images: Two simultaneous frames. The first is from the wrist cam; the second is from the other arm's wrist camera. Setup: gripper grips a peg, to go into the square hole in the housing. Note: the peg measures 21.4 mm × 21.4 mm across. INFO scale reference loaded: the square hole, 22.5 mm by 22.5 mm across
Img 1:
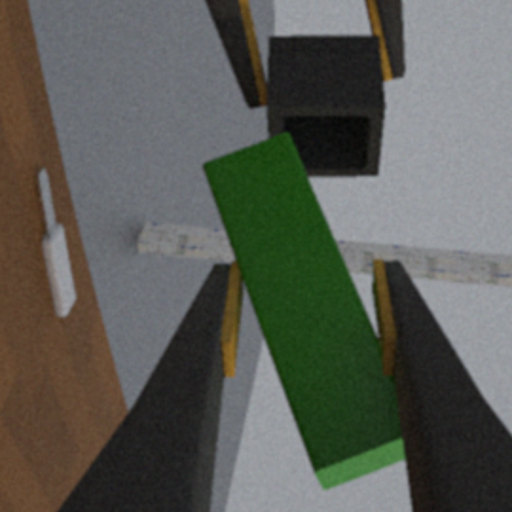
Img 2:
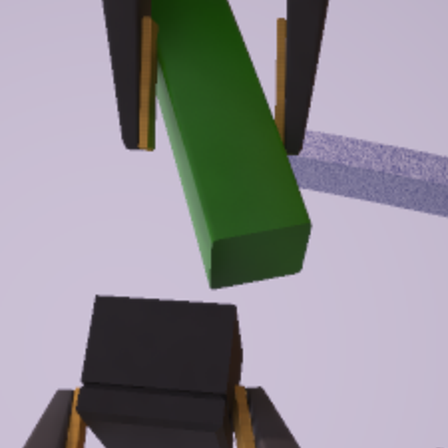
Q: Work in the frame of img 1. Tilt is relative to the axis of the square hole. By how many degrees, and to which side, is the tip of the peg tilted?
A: 20° to the left
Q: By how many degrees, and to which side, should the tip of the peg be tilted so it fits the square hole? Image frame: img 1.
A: 20° to the right
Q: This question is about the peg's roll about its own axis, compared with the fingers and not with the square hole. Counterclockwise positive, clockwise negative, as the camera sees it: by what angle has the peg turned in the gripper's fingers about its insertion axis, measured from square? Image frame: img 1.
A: 6°
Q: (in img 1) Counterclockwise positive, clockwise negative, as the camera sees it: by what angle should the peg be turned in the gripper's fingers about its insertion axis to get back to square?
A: -6°
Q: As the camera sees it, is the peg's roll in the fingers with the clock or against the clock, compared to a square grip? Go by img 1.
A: against the clock
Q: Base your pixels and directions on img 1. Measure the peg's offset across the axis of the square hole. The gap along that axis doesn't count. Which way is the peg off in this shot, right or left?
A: It's off to the left.
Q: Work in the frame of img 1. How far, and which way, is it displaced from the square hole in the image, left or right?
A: 18.0 mm left
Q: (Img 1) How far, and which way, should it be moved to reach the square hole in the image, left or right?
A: 18.0 mm right
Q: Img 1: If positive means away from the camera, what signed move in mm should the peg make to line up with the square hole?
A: +6.9 mm
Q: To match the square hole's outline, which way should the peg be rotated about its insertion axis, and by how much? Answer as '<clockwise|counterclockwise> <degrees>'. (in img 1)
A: clockwise 7
